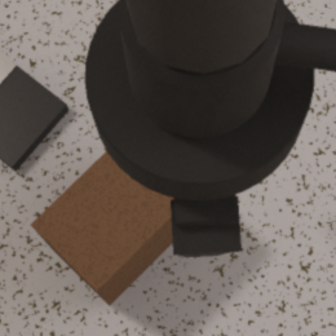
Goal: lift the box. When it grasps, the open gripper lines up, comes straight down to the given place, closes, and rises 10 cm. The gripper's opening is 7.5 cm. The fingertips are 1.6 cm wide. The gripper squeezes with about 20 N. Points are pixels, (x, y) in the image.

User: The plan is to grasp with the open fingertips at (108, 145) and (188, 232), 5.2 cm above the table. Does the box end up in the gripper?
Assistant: Yes.
